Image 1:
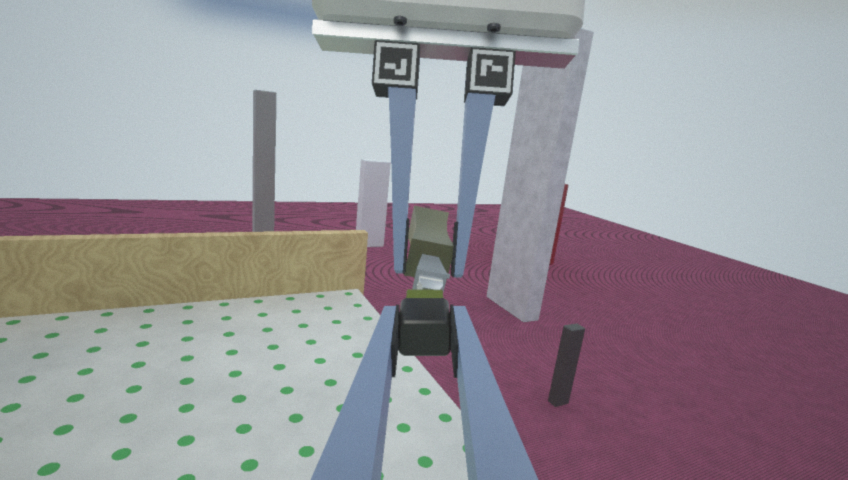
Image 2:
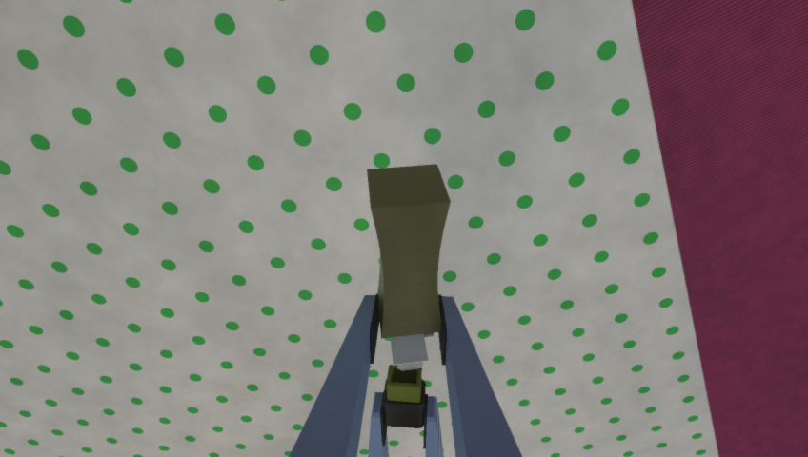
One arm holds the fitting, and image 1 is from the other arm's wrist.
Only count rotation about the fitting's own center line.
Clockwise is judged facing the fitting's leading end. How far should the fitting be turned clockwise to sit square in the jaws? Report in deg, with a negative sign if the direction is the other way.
-8

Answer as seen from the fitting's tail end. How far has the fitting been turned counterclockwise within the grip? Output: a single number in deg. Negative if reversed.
8

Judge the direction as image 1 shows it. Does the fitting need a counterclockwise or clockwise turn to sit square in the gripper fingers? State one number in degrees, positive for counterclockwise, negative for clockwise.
8
